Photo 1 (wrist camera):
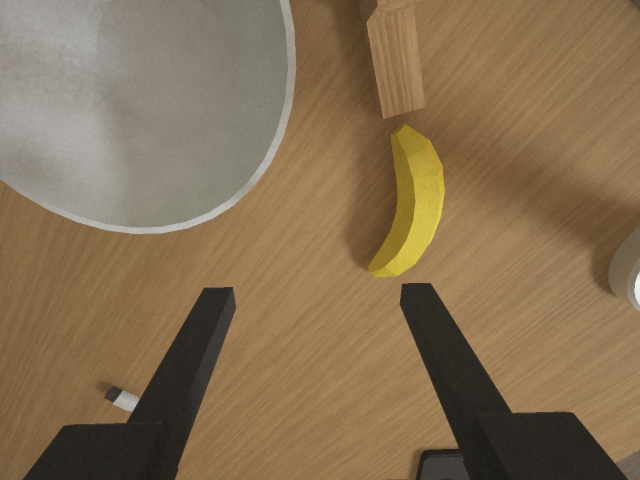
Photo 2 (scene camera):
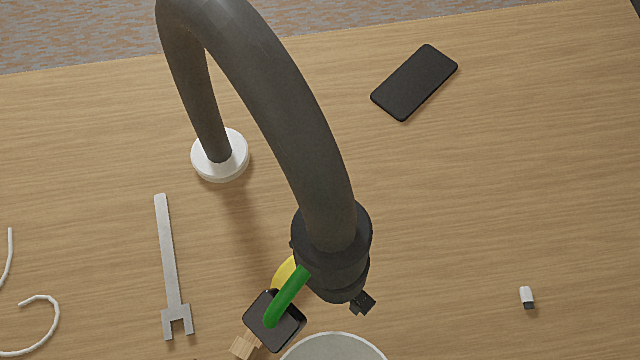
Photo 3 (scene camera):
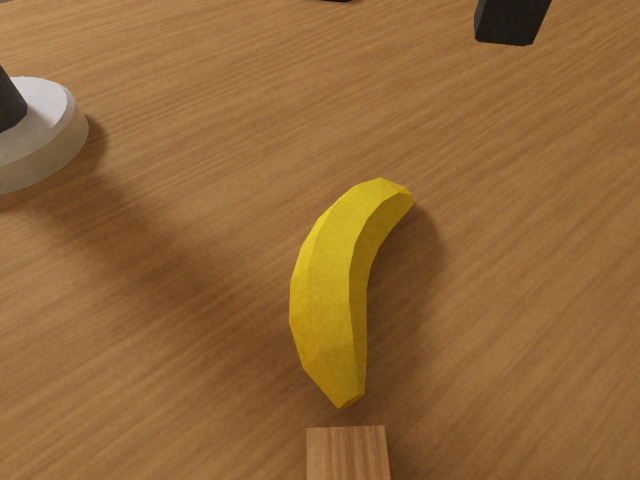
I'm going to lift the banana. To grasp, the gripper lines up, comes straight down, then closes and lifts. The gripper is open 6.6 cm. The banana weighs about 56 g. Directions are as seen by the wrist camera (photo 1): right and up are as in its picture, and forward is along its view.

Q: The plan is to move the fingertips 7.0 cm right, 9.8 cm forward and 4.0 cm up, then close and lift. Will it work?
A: Yes

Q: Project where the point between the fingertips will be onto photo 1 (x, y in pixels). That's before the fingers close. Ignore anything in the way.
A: (416, 214)

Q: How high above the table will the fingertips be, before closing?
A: 1.0 cm
